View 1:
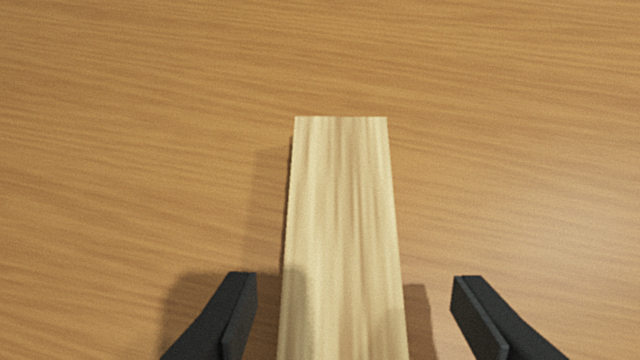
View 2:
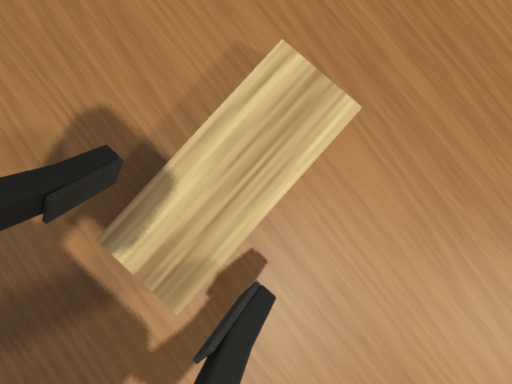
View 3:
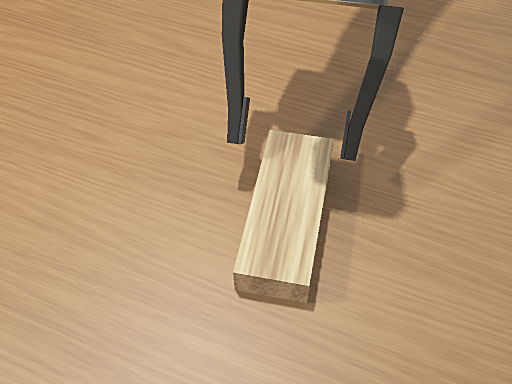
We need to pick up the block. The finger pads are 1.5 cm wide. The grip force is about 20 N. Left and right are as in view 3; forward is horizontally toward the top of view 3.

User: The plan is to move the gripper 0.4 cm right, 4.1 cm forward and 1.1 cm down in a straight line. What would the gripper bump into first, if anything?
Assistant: Nothing
